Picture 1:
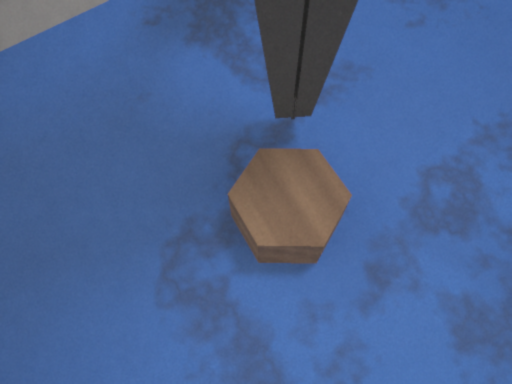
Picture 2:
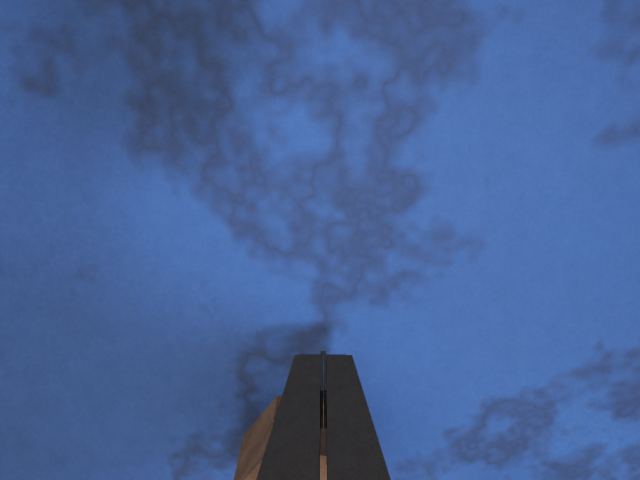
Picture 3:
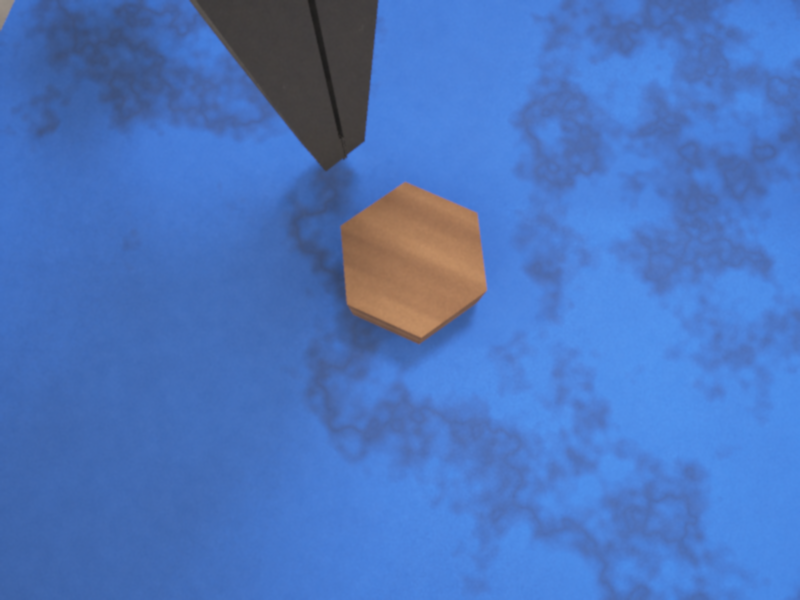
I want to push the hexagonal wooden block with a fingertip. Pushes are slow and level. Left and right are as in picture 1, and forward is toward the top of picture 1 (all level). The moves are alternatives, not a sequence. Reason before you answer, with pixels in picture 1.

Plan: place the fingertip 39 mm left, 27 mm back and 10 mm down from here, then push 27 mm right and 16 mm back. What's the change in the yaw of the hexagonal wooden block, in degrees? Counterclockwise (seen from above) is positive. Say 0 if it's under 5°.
Center of mass: (288, 206)
Path: (205, 169) to (264, 201)
Looking along the push, its line passes 1 mm right of the center of mass.
That leaves almost no lever to turn it.
Answer: 0

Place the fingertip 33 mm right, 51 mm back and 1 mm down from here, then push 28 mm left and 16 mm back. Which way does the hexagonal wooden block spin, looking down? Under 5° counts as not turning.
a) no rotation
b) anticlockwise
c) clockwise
Center of mass: (288, 206)
Path: (378, 210) to (311, 247)
Looking along the push, its line passes 21 mm left of the center of mass.
Pushing on the left turns it clockwise.
Answer: c

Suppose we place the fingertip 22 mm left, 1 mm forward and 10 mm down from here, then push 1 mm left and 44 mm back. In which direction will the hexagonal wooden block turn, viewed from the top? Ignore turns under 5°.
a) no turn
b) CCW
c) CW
Center of mass: (288, 206)
Path: (244, 120) to (241, 202)
Looking along the push, its line passes 20 mm right of the center of mass.
Pushing on the right turns it counterclockwise.
Answer: b
